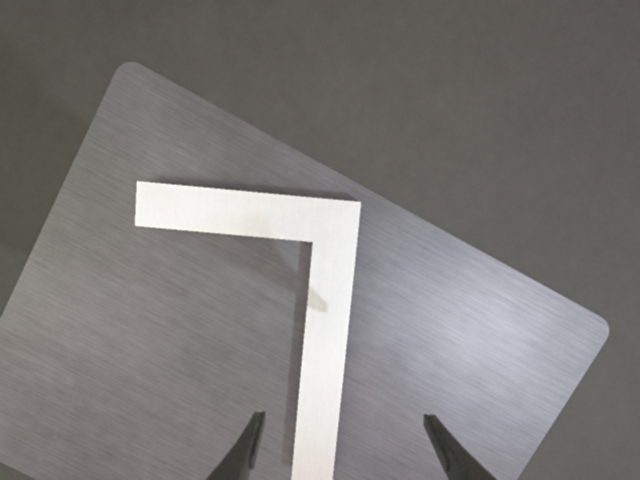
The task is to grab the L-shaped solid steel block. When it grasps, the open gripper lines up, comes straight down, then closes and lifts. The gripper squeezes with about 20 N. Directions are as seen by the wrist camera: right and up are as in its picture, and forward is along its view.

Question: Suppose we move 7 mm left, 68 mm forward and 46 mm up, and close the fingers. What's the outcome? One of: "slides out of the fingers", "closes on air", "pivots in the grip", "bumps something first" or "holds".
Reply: holds

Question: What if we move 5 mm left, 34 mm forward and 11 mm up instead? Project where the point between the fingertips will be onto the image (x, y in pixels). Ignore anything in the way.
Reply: [328, 362]

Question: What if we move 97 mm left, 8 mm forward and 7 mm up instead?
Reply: [105, 392]

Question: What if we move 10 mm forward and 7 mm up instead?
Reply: [342, 389]

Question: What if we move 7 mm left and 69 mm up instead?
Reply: [326, 241]

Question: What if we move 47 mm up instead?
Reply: [344, 297]

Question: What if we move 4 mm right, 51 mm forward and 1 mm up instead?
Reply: [346, 370]

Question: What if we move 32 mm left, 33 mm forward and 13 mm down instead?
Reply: [271, 413]
